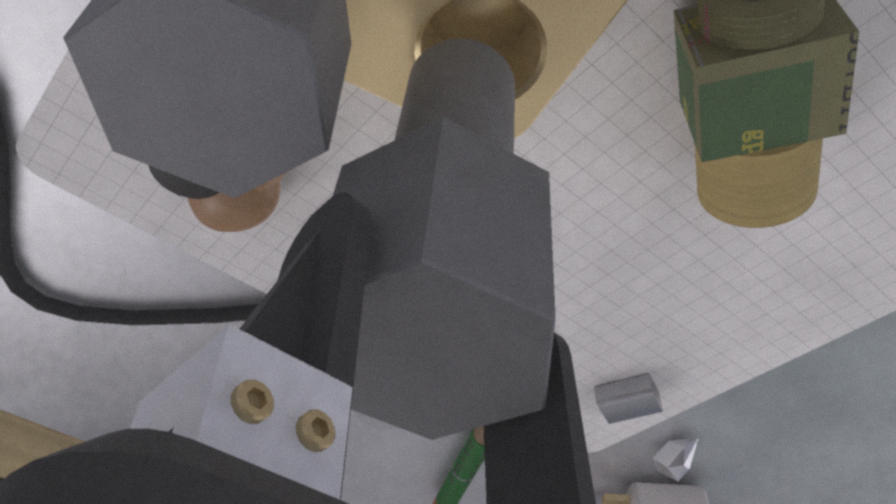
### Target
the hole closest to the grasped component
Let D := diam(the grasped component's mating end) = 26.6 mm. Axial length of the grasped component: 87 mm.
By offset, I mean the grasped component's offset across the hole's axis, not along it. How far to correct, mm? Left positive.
-4.9 mm
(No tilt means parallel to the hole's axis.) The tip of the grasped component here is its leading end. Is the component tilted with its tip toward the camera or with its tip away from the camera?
It's tilted 3° with its tip away from the camera.
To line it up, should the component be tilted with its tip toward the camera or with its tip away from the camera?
Tilt it 3° with its tip toward the camera.
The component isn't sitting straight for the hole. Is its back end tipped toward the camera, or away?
Toward
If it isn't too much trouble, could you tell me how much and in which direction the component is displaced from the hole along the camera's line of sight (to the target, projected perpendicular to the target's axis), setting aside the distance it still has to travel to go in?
4.9 mm away from the camera
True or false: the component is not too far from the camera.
False
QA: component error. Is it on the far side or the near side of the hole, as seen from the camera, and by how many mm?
Far side, 4.9 mm
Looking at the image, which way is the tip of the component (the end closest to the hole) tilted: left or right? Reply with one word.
right
